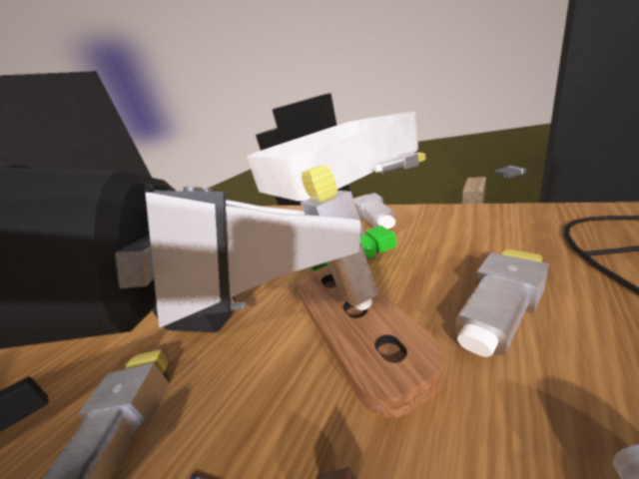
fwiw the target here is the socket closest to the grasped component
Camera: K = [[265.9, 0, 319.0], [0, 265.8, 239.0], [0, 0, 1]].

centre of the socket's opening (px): [355, 308]
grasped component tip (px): [361, 302]
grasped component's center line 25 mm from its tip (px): [346, 260]
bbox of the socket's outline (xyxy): [342, 298, 367, 318]
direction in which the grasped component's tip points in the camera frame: [0.34, 0.88, 0.32]
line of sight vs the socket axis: 48°
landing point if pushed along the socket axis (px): [362, 305]
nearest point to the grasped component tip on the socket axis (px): [354, 305]
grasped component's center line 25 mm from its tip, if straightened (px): [353, 262]

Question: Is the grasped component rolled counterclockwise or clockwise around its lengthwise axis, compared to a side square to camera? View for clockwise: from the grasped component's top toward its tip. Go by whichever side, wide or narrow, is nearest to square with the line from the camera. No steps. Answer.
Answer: counterclockwise

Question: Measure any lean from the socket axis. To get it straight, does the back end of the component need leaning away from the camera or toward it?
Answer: Toward the camera

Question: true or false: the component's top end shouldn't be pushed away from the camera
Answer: true

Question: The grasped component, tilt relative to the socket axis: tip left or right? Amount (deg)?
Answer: 7° right

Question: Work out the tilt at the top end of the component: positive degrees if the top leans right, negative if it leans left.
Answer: -7°
